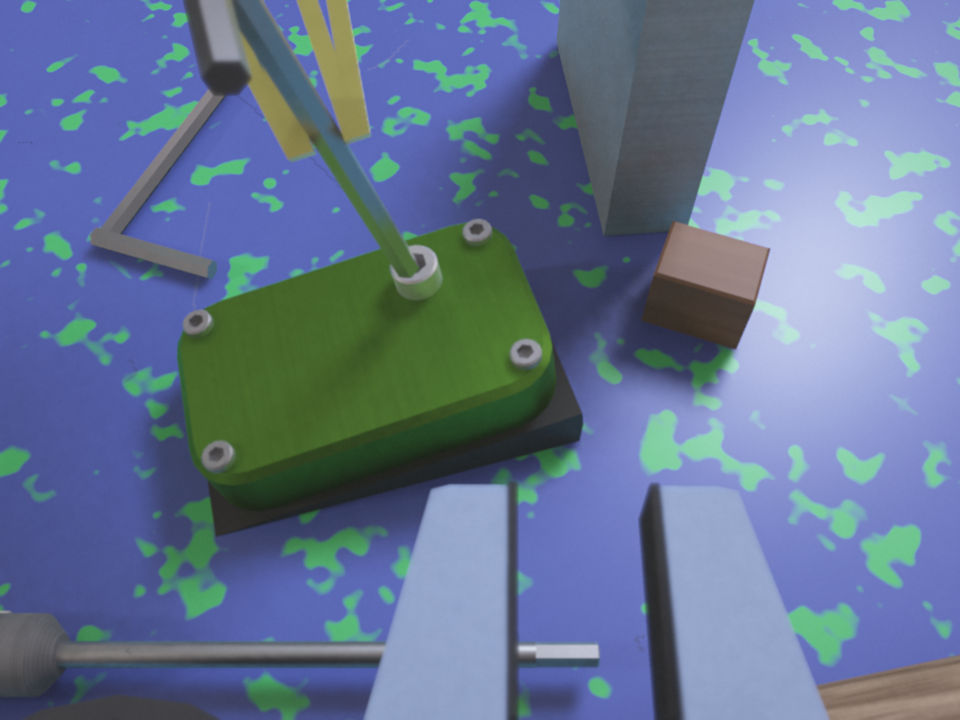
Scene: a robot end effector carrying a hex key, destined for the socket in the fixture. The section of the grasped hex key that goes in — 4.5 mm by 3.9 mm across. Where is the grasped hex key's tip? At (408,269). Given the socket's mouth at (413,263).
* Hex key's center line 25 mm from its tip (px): (356,185)
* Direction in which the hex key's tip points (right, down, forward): [0.24, 0.41, 0.88]
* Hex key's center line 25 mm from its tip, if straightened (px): (374,169)

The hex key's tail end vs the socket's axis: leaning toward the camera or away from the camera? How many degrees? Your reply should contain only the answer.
4° toward

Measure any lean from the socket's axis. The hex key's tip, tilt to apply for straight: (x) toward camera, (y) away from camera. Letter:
x

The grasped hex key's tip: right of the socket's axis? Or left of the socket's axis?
Left

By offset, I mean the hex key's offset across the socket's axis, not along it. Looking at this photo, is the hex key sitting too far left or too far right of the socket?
It's sitting too far left.

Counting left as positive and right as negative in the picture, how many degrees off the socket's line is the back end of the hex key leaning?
8°

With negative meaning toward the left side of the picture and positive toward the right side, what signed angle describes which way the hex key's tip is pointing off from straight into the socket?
+8°

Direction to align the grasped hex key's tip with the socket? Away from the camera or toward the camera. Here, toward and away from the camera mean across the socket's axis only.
Away

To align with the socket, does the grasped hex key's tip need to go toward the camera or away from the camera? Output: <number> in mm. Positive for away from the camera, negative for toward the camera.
3.0

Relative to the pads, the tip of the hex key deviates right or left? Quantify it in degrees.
8° right
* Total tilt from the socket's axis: 9°
